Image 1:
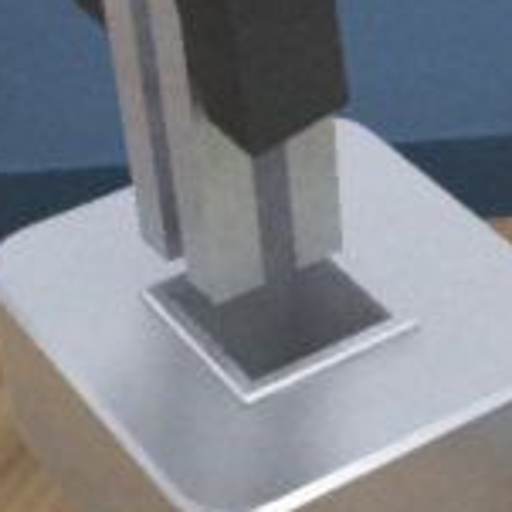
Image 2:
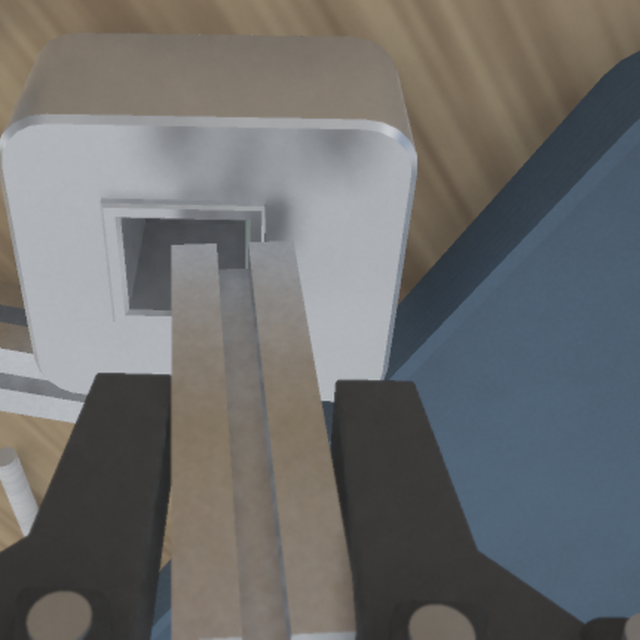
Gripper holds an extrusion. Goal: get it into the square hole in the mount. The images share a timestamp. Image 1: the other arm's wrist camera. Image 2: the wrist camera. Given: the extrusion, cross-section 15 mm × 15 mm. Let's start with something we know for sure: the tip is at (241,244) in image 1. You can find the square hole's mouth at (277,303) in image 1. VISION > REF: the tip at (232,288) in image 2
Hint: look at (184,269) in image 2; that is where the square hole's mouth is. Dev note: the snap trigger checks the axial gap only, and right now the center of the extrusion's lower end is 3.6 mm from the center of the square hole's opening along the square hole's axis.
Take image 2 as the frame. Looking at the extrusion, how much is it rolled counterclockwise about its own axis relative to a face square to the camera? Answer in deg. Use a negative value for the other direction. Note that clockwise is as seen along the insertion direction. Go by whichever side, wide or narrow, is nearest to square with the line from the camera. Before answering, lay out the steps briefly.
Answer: Across its tip, its midline runs from (173,290) to (291,286)
Square to the camera, that would run from (173,293) to (291,283)
So it's rolled about 4° clockwise
So: -4
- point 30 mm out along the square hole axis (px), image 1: (266,40)
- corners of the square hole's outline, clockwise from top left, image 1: (170,291), (299,236), (386,316), (253,376)
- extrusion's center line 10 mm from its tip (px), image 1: (231,158)
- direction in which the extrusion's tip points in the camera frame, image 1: [0.08, 0.74, 0.67]
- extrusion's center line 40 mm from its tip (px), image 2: (256,580)
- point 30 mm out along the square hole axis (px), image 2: (162,458)
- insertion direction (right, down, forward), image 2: [0.04, -0.60, 0.80]
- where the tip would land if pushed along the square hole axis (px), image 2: (233,270)
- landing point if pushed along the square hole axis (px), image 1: (242,272)
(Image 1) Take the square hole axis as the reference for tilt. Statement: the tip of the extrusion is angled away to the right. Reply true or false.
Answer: true
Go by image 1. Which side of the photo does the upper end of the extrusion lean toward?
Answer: The left.
